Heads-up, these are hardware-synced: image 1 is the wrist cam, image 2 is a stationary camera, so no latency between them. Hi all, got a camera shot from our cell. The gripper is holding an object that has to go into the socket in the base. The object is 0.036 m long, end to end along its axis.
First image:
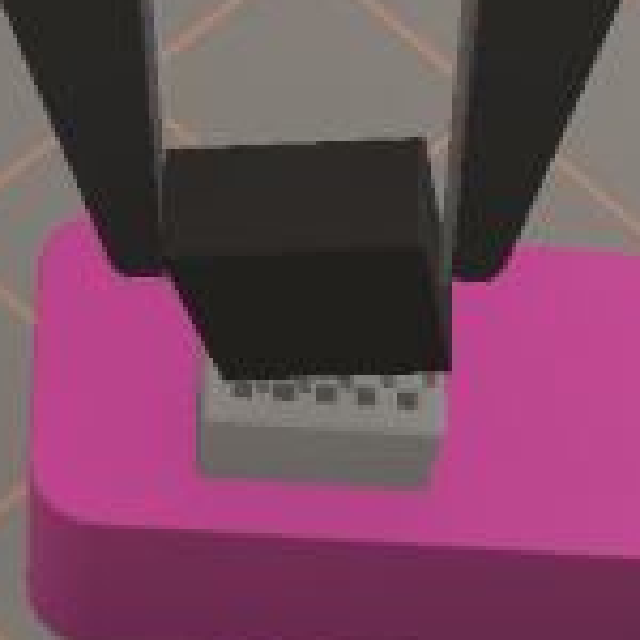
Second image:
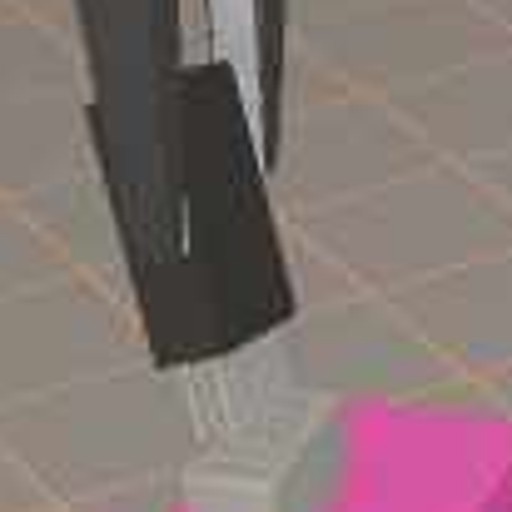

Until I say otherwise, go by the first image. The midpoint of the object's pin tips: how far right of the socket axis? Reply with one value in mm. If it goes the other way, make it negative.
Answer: 1.7

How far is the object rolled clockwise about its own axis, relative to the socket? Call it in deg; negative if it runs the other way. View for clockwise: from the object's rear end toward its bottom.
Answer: 0.0

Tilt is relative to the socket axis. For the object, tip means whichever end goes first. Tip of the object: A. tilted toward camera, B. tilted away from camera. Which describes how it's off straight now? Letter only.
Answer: B

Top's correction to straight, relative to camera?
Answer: 17.4° away from the camera.
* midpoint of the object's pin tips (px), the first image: [348, 363]
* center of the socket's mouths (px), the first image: [325, 375]
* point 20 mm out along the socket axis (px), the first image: [356, 230]
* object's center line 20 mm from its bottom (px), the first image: [319, 277]
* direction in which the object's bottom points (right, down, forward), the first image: [0.12, 0.10, 0.99]
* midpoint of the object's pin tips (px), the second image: [248, 419]
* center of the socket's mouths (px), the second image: [260, 432]
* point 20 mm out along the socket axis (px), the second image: [238, 259]
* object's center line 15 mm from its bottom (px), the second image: [211, 278]
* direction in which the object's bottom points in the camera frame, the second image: [0.22, 0.93, 0.30]
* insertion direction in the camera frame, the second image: [0.04, 0.82, 0.58]
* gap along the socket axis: 2.5 mm
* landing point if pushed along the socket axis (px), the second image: [251, 439]
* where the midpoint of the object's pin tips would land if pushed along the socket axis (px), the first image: [344, 380]

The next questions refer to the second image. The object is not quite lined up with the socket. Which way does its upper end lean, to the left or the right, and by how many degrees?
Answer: To the left, 7.9°
